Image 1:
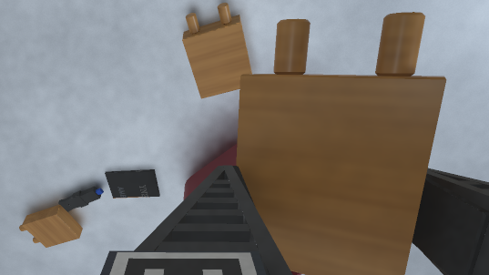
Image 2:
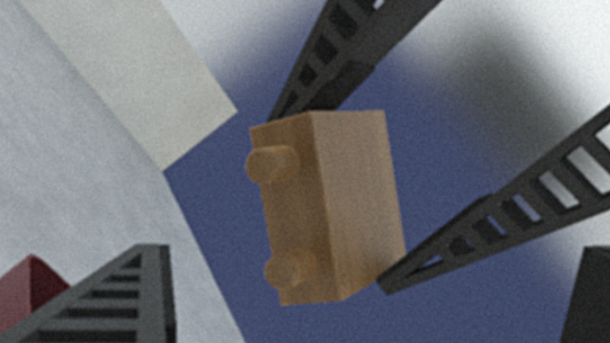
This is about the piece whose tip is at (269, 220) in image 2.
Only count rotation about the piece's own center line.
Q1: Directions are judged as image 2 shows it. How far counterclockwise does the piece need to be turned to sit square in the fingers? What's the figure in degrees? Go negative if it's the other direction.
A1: 32
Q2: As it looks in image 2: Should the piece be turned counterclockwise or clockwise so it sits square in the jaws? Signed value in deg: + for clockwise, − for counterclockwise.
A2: -32
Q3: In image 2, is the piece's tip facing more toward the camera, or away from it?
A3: toward
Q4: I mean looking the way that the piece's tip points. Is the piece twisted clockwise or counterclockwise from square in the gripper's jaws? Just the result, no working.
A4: counterclockwise
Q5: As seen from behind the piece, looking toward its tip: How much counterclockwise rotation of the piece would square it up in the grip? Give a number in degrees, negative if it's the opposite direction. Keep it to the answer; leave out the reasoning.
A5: -32
